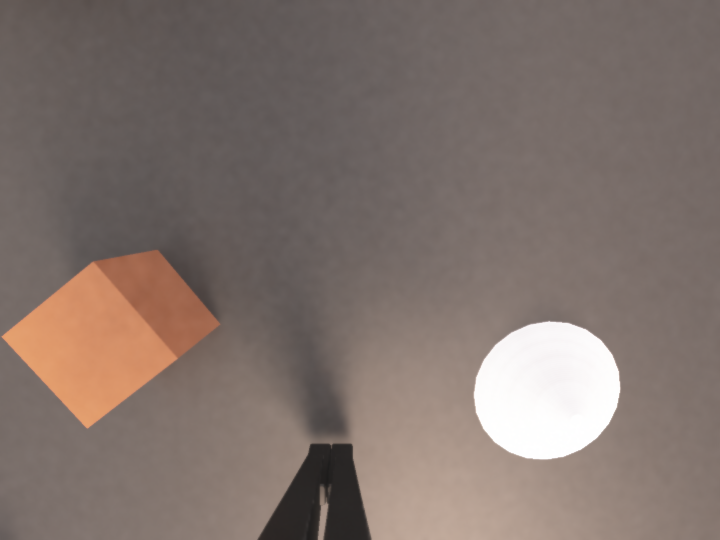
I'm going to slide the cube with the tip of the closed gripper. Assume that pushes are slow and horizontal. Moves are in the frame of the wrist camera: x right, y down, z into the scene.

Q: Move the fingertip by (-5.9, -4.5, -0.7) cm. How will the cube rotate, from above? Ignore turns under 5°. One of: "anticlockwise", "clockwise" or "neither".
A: neither

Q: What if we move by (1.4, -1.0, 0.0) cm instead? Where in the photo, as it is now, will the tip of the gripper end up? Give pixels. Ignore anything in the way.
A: (368, 423)
